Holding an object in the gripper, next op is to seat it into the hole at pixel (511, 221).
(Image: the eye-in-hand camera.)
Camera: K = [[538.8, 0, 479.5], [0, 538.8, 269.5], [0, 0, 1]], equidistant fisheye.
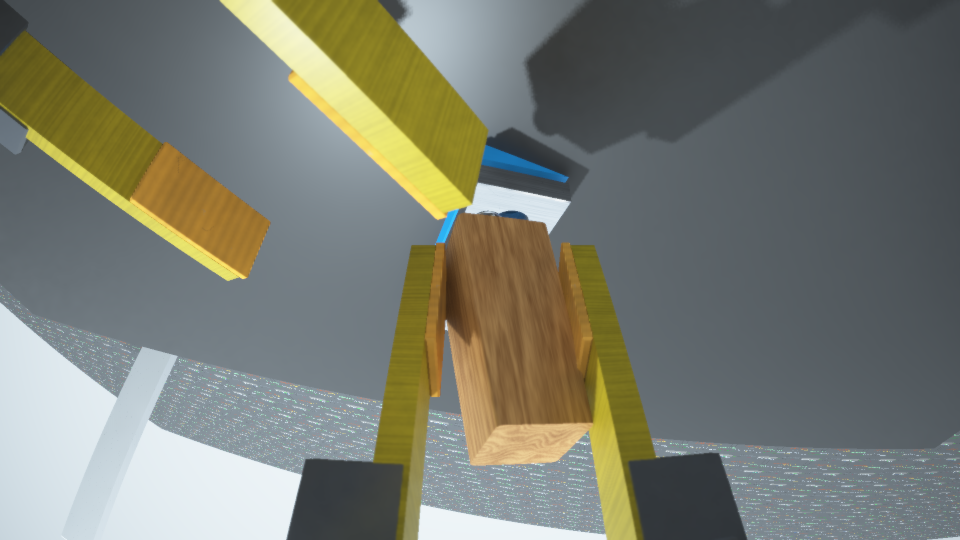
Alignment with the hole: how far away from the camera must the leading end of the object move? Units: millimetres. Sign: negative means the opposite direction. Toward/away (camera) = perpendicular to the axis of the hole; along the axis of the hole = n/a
16.1
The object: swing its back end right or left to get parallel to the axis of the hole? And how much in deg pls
left, 8°
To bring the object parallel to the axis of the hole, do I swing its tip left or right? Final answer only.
right
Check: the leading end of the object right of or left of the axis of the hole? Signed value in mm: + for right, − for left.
-7.5
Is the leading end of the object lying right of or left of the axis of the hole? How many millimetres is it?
left, 7.5 mm
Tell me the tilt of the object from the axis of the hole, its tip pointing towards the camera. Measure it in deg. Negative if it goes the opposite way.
-8
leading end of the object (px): (485, 222)
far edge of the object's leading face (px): (486, 234)
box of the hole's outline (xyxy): [492, 210, 529, 232]
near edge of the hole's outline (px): (511, 210)
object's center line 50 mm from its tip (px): (517, 379)
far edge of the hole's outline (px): (510, 232)
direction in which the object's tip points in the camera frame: [-0.13, -0.75, 0.65]
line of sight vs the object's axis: 45°
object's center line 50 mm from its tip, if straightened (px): (486, 395)
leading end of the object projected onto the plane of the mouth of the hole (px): (485, 189)
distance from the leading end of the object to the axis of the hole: 17.7 mm
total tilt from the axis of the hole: 12°
